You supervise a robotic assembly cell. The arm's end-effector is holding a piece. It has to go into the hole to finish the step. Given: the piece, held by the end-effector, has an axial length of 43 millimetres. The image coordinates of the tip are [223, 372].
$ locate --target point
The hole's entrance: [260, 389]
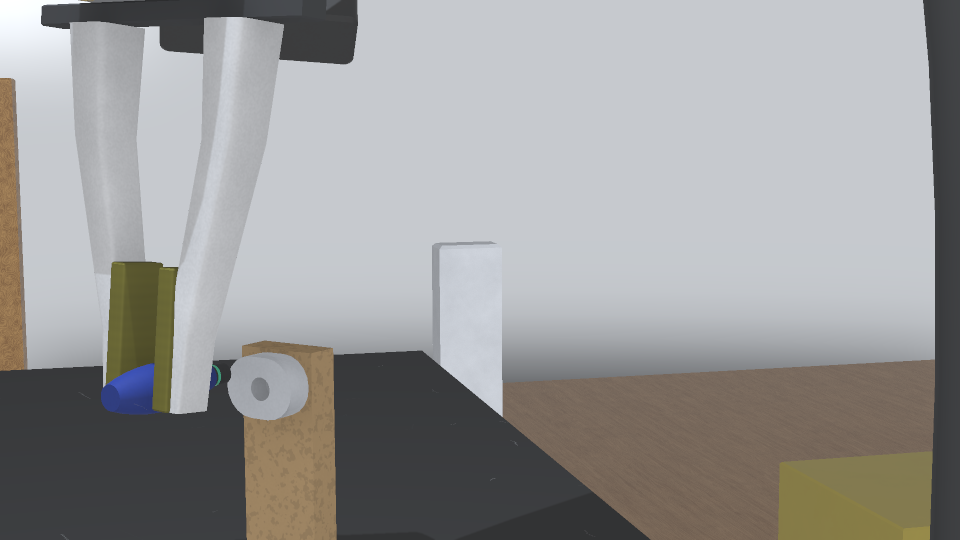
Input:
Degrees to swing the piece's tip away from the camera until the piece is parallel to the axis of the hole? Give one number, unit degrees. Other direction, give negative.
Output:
+2
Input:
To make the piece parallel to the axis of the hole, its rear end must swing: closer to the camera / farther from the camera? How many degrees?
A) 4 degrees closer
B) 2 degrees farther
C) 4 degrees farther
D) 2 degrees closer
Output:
D
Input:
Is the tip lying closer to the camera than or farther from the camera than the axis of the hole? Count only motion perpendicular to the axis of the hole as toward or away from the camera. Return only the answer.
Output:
Farther
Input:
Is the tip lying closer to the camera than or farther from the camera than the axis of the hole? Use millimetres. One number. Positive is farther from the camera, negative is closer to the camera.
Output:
+6.1
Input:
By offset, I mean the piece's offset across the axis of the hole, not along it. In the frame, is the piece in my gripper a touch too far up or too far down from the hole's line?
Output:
up
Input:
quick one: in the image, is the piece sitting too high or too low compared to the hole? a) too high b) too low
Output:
a
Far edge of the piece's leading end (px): [216, 374]
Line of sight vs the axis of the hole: 42 degrees
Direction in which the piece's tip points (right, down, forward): [0.55, -0.10, 0.83]
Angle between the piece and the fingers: 95 degrees
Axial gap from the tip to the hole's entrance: 6.5 mm
